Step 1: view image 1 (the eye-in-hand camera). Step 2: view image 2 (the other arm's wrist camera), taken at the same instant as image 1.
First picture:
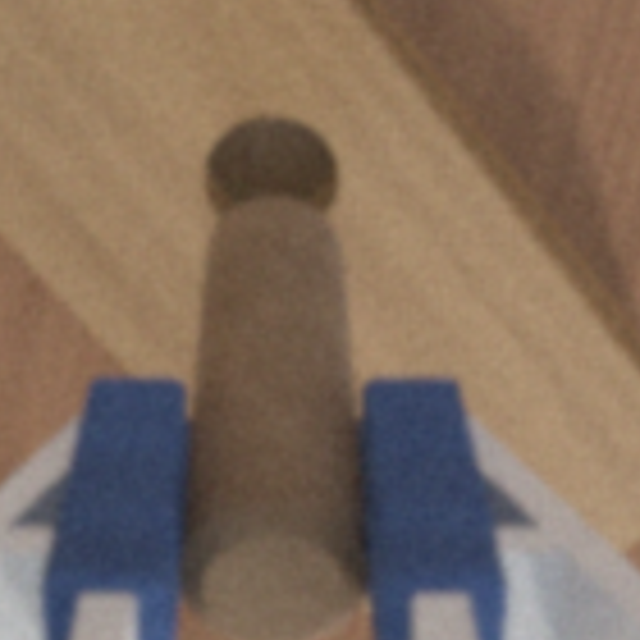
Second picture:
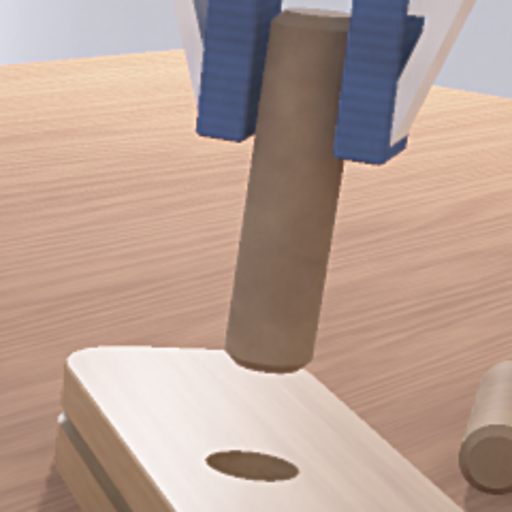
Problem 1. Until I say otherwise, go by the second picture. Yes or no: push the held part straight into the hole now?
Yes. It's lined up and straight, so guide it straight in.
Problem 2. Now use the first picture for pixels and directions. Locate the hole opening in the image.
(271, 179)
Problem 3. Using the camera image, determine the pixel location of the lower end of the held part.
(274, 251)
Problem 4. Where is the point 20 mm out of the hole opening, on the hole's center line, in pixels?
(271, 275)
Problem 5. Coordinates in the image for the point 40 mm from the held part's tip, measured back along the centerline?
(274, 521)
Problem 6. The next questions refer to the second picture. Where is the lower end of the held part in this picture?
(266, 364)
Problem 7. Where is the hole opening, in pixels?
(252, 465)
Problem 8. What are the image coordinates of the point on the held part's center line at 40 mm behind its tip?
(311, 71)
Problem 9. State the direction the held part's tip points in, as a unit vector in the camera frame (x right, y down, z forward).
[-0.07, 0.93, 0.36]
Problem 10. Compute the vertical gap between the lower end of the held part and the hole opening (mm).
14.7 mm
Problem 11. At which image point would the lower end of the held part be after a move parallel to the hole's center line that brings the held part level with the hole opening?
(251, 464)
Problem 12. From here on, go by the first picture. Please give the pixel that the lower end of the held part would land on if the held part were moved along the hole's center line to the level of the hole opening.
(273, 182)
